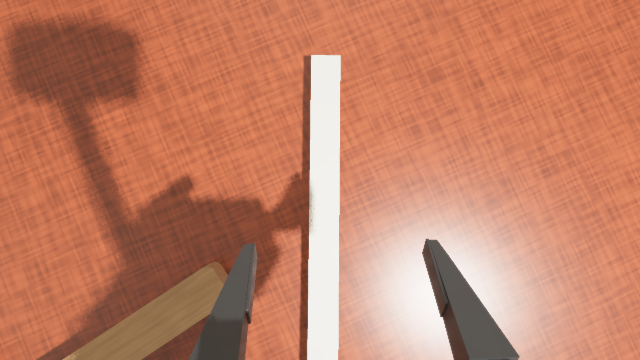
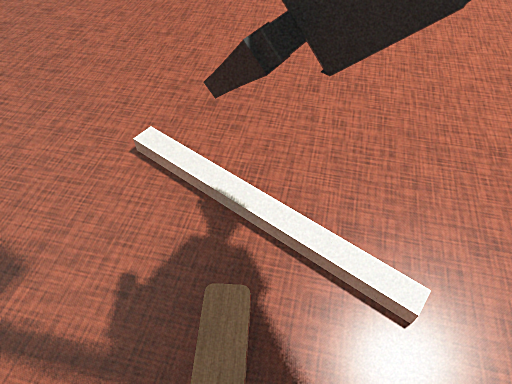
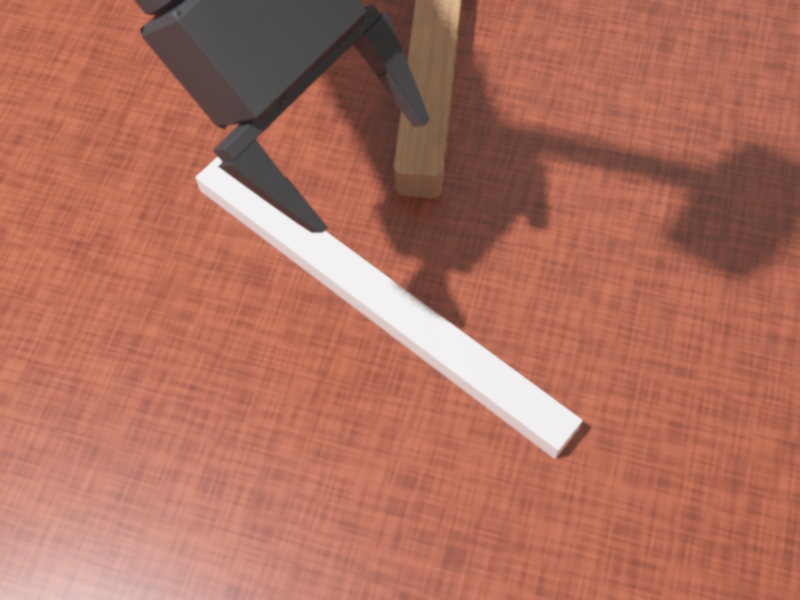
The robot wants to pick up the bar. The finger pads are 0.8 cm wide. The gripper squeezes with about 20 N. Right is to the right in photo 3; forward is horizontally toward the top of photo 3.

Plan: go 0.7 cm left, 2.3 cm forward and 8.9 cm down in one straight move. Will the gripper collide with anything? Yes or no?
No
